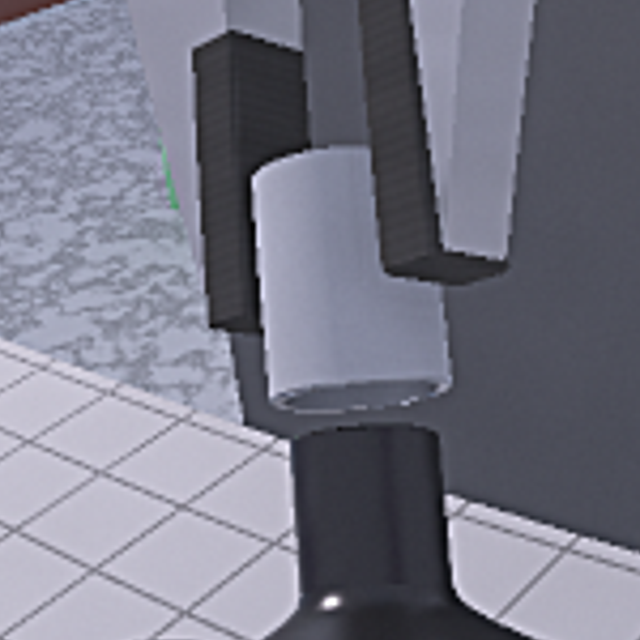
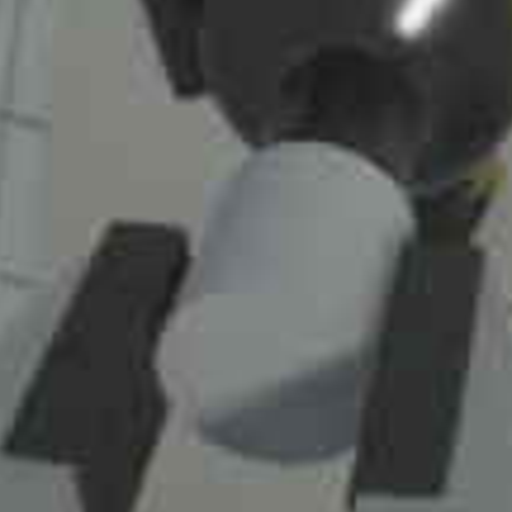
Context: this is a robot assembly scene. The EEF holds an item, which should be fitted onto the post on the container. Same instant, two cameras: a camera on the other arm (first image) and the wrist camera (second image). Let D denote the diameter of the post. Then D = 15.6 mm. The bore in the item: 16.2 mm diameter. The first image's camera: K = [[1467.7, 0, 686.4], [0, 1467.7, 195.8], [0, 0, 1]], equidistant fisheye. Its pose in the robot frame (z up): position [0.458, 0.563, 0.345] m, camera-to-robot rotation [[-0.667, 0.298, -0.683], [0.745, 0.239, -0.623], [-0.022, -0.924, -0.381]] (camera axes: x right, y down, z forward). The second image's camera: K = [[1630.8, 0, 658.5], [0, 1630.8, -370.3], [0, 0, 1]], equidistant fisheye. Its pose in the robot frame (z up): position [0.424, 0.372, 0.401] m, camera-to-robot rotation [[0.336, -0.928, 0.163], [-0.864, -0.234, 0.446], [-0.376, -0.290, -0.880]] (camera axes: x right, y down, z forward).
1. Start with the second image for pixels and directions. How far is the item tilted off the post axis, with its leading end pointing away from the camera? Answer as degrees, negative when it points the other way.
+3
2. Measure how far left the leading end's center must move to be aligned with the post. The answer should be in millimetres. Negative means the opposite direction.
0
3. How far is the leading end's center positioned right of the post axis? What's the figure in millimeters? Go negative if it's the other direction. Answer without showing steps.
0
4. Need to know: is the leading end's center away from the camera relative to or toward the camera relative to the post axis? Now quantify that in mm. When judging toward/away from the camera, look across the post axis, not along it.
0 mm
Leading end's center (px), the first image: [361, 396]
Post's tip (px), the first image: [364, 438]
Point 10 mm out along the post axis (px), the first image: [357, 343]
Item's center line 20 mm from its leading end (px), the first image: [342, 210]
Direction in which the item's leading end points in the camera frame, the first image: [0.15, 0.95, -0.26]
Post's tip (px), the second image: [324, 198]
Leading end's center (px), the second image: [316, 225]
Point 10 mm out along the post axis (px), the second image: [306, 261]
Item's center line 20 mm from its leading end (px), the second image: [277, 353]
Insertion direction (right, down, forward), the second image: [-0.01, -0.28, 0.96]
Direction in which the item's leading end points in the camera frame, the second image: [-0.02, -0.22, 0.97]
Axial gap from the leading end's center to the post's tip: 4 mm
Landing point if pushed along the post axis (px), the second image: [323, 198]
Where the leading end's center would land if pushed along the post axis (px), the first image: [364, 438]
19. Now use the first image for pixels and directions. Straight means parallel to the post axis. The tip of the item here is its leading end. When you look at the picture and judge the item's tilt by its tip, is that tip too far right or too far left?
The tip is too far right.
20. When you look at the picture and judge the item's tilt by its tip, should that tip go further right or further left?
The tip should go further left.
